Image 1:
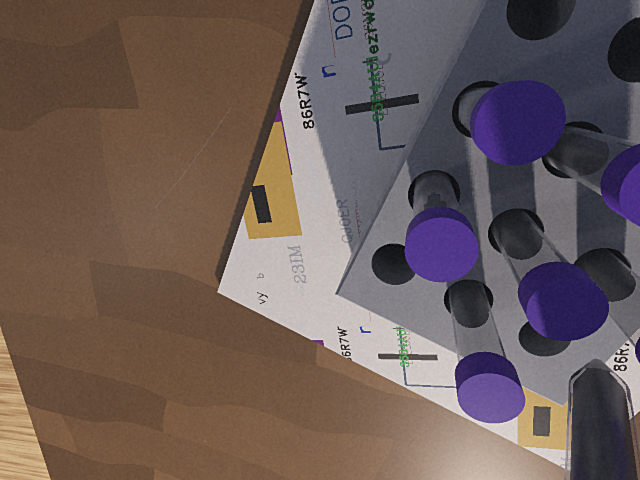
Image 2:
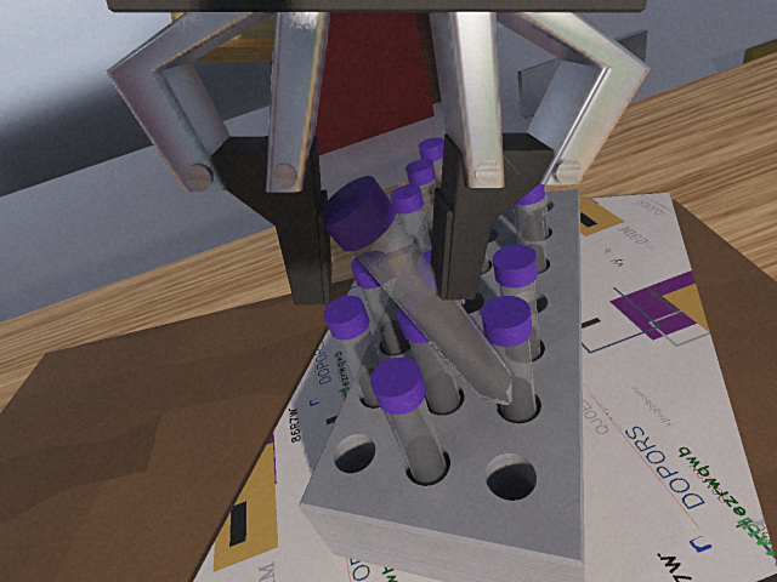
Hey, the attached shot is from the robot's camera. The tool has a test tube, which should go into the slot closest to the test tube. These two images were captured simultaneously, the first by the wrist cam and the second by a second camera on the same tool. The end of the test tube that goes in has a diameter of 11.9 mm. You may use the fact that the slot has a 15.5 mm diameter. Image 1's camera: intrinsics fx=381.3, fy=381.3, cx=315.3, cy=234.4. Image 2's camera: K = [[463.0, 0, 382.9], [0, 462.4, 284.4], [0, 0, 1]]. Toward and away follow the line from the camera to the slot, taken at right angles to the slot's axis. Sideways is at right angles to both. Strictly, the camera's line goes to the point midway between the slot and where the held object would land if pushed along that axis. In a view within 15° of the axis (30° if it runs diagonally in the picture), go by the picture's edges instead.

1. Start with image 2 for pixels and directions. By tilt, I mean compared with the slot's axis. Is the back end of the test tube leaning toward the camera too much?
Yes
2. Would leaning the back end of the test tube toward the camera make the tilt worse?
Yes
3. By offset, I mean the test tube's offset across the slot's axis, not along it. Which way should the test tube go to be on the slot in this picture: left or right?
left
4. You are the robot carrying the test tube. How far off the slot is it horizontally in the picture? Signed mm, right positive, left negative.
+2.6 mm
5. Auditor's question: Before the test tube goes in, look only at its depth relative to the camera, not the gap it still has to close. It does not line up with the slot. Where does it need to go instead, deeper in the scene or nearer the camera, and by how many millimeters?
Nearer the camera, 9.9 mm
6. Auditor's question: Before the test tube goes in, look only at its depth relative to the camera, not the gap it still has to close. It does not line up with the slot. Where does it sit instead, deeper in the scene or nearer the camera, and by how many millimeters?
Deeper in the scene, 9.9 mm
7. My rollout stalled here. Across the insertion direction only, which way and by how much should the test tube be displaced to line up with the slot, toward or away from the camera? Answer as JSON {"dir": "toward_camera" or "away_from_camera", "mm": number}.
{"dir": "toward_camera", "mm": 9.9}
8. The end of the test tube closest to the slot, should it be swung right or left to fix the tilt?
It should be swung left.
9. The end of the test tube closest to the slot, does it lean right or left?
It leans right.
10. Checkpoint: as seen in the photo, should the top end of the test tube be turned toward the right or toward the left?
right
